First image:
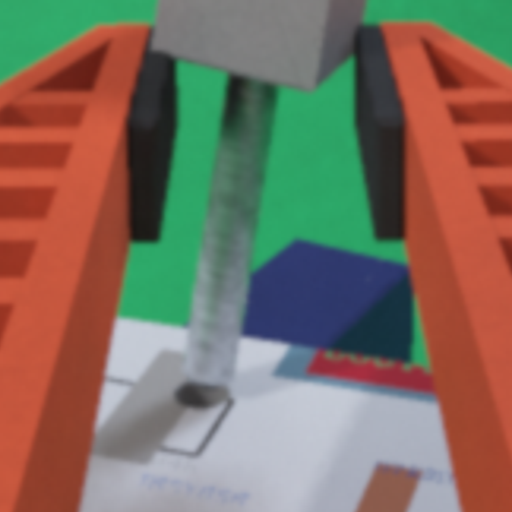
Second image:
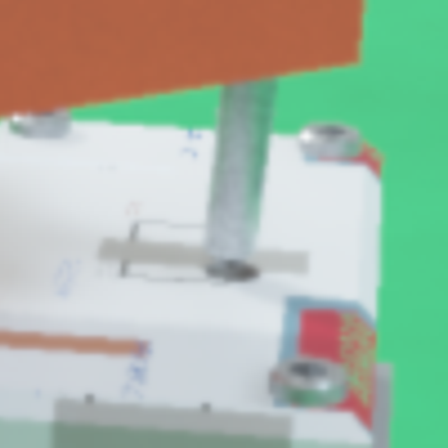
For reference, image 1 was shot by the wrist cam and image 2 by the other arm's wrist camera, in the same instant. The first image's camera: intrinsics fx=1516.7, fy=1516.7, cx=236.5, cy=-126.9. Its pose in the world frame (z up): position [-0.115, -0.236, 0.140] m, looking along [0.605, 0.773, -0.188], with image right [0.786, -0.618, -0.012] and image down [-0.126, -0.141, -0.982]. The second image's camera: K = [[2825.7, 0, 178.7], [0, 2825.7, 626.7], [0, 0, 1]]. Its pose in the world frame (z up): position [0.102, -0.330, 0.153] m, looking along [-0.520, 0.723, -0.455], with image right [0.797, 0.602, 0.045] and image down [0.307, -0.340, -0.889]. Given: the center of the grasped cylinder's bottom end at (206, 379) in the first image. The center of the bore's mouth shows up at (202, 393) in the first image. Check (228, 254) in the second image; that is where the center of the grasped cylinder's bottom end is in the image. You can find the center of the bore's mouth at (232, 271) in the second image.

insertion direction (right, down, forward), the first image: [0.01, 0.98, 0.19]
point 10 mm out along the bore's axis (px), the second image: (238, 165)
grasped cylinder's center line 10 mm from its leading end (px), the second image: (241, 154)
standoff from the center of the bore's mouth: 0.0018 m
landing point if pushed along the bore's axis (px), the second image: (227, 273)
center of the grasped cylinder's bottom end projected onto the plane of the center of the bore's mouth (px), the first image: (207, 397)
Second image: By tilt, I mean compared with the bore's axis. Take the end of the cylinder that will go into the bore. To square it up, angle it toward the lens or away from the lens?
Toward the lens
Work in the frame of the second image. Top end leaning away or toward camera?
toward
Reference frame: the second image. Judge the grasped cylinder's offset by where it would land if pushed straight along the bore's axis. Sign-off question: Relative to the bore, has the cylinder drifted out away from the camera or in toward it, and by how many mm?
In toward the camera, 0.7 mm
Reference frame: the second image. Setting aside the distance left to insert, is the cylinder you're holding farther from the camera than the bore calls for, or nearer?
Nearer
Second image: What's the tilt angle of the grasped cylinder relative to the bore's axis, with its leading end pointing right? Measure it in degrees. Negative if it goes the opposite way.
-4
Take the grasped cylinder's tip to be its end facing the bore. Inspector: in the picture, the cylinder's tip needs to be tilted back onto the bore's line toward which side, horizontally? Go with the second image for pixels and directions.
Right
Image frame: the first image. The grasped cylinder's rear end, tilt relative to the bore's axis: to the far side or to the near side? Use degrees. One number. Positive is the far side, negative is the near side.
1
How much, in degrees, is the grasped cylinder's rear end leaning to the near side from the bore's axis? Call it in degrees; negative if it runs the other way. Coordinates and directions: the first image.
-1
